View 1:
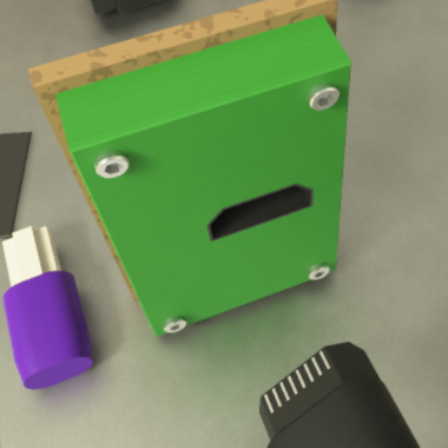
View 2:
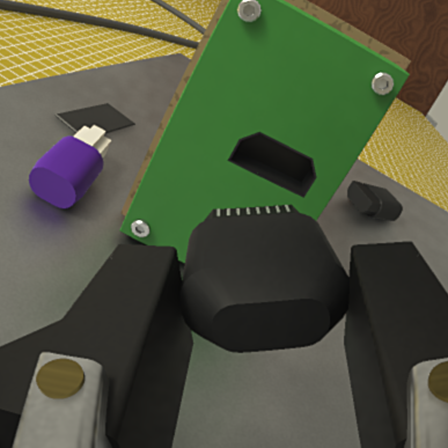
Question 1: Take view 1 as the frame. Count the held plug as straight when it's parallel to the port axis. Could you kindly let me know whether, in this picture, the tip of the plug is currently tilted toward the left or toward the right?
The tip is tilted toward the left.

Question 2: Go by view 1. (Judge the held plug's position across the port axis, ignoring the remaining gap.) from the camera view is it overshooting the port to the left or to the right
to the left

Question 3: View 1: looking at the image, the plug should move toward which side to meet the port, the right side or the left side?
the right side

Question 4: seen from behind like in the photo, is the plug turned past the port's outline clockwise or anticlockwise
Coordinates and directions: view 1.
anticlockwise

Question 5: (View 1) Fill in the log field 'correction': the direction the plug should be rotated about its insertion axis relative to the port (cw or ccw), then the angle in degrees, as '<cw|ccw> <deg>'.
cw 30

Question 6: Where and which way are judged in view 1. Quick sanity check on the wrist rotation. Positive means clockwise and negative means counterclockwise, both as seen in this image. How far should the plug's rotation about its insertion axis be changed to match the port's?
30°

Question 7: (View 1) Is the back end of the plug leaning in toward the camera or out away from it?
toward

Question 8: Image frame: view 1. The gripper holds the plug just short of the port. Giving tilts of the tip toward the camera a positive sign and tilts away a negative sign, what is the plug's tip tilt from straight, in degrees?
-11°

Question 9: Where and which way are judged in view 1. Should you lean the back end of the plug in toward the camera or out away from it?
away
